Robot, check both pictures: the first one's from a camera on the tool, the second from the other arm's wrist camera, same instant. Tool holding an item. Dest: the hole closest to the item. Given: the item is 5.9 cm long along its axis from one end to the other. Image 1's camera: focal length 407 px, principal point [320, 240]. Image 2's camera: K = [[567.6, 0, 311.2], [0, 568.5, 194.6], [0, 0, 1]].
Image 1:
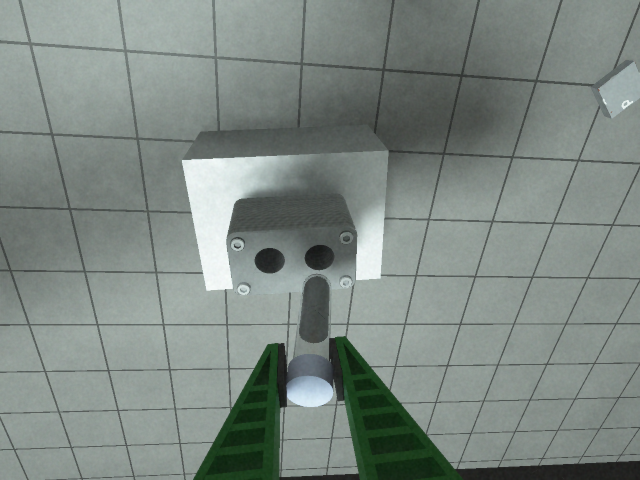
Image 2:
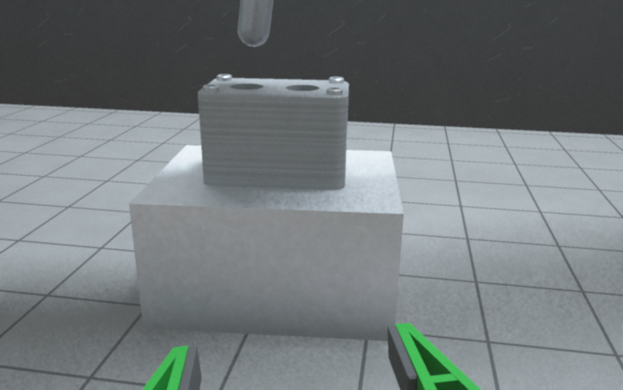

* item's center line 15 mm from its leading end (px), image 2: [256, 8]
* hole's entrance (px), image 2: [246, 86]
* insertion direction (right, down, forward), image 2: [-0.01, 0.93, 0.36]

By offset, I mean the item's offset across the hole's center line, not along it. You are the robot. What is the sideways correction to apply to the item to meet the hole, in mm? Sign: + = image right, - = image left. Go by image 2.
-3 mm

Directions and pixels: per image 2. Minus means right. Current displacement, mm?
-3 mm
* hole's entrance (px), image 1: [319, 257]
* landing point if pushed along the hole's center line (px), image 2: [252, 86]
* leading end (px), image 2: [251, 46]
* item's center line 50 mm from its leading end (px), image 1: [310, 369]
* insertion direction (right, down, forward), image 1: [-0.09, -0.48, 0.87]
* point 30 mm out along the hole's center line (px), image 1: [326, 295]
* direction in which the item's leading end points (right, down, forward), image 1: [0.04, -0.54, 0.84]
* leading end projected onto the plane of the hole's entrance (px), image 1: [314, 260]
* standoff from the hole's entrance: 17 mm
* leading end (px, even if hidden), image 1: [317, 279]
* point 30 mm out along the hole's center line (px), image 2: [244, 12]

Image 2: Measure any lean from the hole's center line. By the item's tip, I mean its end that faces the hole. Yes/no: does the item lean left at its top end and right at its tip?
no

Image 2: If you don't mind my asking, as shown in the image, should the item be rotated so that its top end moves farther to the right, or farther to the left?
Its top end should move 8° farther to the left.

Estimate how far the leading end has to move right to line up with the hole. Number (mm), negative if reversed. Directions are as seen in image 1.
3

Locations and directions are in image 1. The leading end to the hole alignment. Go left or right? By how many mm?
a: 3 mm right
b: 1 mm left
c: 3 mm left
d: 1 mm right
a
